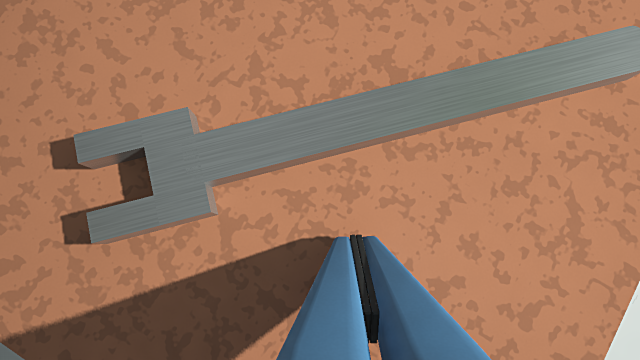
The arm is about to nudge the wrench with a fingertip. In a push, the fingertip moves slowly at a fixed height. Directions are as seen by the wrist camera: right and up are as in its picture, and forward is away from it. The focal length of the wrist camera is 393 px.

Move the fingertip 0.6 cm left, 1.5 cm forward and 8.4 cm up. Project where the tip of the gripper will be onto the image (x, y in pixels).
(338, 33)

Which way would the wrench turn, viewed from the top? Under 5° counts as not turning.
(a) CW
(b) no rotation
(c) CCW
a
